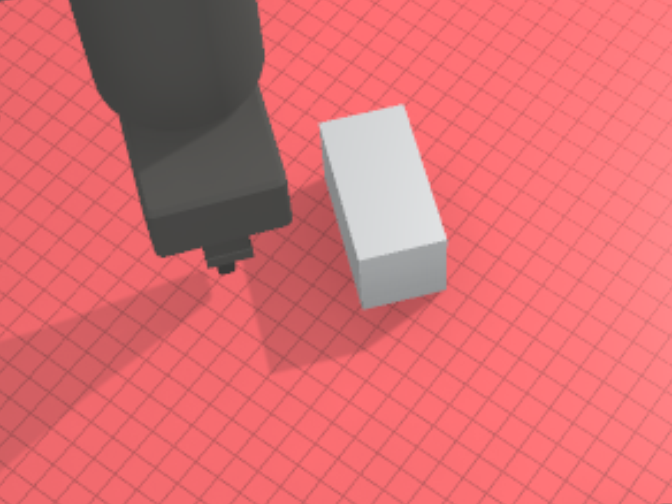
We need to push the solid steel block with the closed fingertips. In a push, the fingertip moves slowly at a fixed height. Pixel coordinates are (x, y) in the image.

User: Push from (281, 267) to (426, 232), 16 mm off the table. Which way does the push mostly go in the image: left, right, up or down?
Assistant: right

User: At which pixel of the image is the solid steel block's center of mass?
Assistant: (383, 207)

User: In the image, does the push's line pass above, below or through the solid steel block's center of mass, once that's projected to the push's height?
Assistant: Below it

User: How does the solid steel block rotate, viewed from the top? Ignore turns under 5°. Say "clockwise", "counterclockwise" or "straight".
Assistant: counterclockwise
